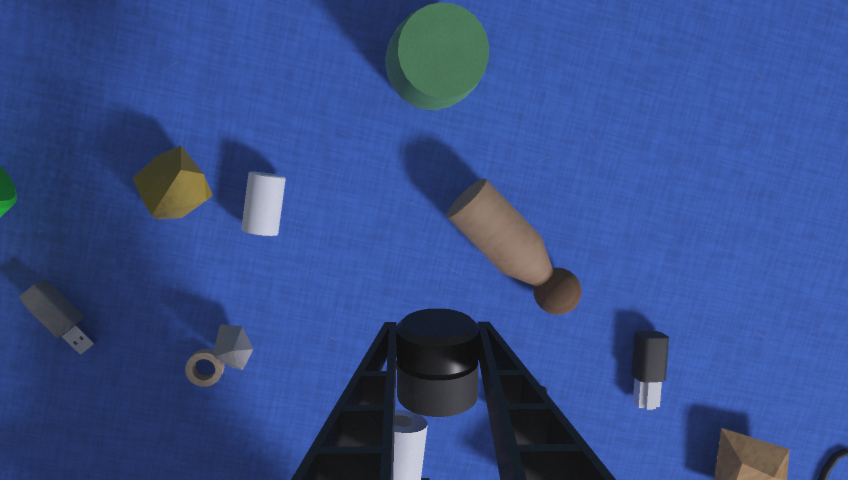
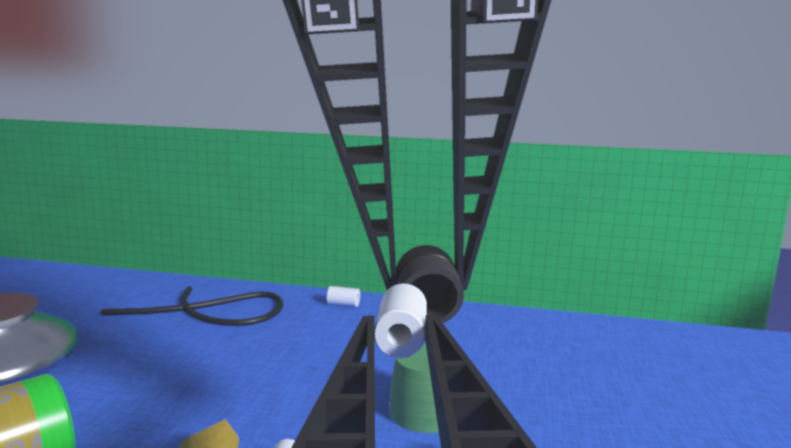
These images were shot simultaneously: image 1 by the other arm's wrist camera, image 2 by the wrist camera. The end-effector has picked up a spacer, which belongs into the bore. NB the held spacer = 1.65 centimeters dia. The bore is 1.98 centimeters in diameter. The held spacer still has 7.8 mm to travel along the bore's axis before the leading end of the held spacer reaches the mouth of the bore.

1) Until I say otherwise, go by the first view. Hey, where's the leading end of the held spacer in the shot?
(400, 420)
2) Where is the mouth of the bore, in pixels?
(437, 394)
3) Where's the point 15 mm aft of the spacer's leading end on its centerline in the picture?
(395, 466)
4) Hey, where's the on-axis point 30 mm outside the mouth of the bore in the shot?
(437, 478)
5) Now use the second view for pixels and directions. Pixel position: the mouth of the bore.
(431, 297)
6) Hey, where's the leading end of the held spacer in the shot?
(403, 305)
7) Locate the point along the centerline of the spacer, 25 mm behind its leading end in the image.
(399, 332)
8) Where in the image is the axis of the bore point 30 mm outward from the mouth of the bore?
(443, 340)
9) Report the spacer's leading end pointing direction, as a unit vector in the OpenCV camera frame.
[0.07, -0.21, 0.98]
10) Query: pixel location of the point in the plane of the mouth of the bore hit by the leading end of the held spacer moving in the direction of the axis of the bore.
(402, 295)
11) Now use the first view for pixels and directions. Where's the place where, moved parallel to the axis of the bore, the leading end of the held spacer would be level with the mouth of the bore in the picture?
(400, 398)
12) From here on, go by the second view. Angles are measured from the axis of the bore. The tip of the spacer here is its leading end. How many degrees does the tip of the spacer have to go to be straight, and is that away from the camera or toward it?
10°, toward the camera
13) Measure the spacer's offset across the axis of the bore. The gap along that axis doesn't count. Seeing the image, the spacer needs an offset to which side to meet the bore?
The right
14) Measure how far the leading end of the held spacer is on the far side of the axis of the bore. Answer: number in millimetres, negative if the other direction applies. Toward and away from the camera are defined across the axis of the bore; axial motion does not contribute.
-3
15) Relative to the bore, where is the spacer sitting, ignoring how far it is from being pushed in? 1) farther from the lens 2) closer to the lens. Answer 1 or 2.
2
